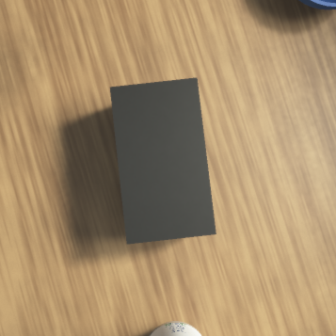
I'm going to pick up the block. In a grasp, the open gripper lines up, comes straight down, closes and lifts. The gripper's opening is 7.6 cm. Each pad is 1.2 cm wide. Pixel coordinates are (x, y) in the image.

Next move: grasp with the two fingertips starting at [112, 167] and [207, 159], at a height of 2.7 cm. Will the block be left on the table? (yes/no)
no
